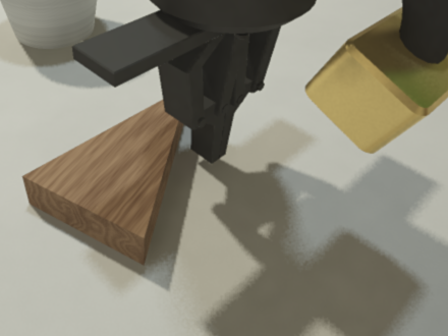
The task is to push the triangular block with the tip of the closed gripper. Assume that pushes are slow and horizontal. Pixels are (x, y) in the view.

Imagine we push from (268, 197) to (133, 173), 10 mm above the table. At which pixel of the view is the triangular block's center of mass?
(123, 170)

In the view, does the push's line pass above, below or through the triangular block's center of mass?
Through it

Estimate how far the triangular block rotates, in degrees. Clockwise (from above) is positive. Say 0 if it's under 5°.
0
